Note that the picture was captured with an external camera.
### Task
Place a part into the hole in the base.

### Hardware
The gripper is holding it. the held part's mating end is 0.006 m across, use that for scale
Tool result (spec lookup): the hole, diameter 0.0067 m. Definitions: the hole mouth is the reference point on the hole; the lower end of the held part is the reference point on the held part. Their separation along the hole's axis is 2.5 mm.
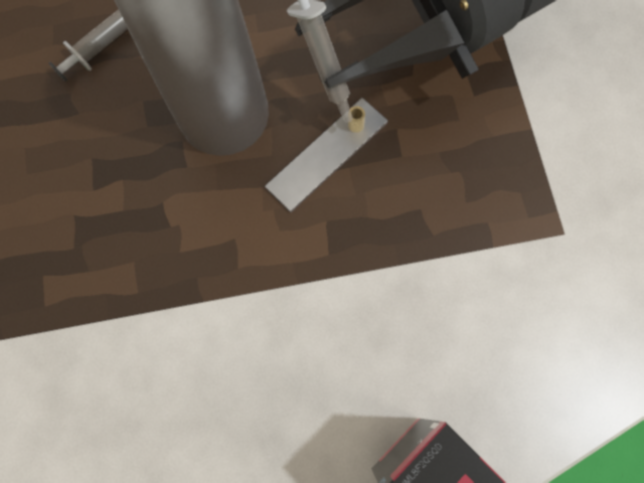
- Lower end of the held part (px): (348, 119)
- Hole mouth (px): (356, 113)
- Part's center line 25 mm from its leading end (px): (333, 81)
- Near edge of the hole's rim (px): (356, 119)
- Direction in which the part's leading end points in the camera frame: [0.33, 0.66, 0.67]
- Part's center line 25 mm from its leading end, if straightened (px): (349, 96)
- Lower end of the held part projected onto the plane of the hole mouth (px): (348, 121)
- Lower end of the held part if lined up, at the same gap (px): (356, 111)
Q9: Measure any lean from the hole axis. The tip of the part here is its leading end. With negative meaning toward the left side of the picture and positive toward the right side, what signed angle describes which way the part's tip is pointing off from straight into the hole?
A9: +19°
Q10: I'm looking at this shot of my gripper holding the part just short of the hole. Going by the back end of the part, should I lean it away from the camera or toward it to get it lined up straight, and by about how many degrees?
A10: Toward the camera, 28°
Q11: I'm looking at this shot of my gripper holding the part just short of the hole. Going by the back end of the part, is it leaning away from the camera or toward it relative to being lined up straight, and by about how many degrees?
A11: Away from the camera, 28°
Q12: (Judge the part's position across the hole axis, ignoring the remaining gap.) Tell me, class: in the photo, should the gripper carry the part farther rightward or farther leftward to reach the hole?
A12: It should carry it farther rightward.
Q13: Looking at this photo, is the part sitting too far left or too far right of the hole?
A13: It's sitting too far left.
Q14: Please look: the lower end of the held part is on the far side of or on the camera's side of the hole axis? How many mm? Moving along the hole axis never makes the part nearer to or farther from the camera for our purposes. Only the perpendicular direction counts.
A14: Camera's side, 5.2 mm
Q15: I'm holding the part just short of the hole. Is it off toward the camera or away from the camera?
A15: It's off toward the camera.
